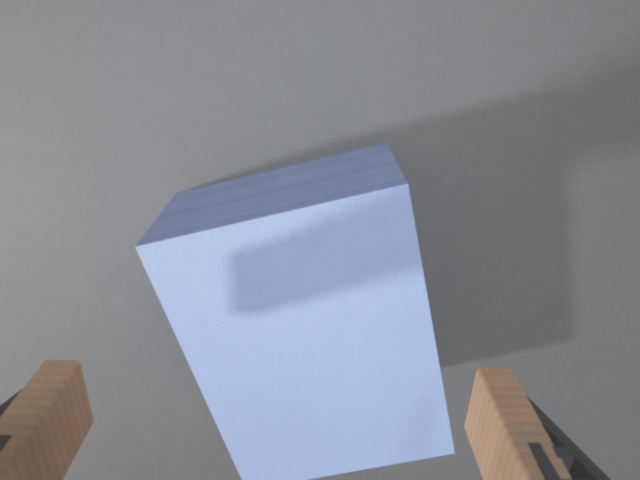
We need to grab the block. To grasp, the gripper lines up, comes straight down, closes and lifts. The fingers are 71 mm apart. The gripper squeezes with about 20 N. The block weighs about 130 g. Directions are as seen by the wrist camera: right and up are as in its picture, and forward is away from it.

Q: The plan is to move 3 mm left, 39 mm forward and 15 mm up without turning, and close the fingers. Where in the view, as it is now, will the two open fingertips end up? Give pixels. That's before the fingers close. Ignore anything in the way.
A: (145, 291) and (412, 296)

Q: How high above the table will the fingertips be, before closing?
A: 14 mm

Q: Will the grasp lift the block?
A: No.
